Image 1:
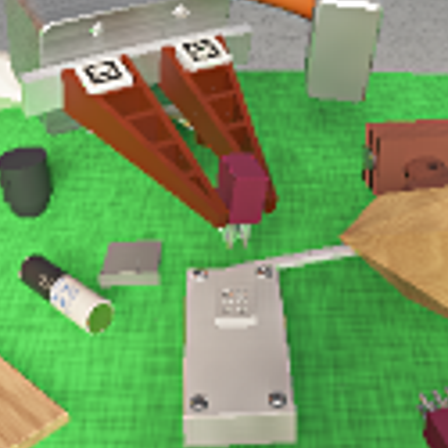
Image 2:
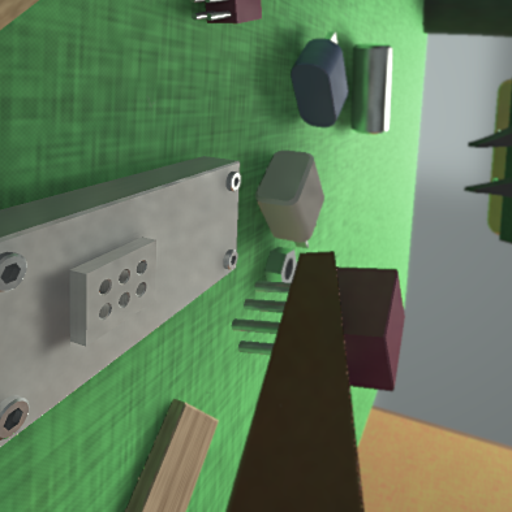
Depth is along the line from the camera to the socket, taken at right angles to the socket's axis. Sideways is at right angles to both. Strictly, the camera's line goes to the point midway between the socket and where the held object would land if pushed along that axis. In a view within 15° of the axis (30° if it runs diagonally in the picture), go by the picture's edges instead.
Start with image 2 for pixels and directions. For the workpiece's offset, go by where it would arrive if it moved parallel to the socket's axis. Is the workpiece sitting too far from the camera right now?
Yes
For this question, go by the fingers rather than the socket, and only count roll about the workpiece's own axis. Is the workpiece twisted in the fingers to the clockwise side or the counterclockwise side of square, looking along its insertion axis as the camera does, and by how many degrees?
the clockwise side, 12 degrees
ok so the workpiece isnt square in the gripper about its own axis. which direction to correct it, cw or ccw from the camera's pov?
ccw
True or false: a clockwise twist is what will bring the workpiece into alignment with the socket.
True
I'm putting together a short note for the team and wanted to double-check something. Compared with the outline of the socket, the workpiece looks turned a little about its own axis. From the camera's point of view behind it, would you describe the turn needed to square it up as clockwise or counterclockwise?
Clockwise
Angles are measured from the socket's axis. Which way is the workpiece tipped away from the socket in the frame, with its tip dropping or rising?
dropping
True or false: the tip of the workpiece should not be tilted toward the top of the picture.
False
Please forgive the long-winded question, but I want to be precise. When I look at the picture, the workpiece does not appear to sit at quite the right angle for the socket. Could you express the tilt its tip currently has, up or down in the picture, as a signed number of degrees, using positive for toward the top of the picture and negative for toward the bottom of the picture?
-8°
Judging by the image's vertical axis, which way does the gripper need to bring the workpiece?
Down
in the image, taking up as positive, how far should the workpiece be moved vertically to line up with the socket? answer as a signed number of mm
-1 mm
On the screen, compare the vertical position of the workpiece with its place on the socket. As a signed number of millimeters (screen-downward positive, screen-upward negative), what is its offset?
-1 mm
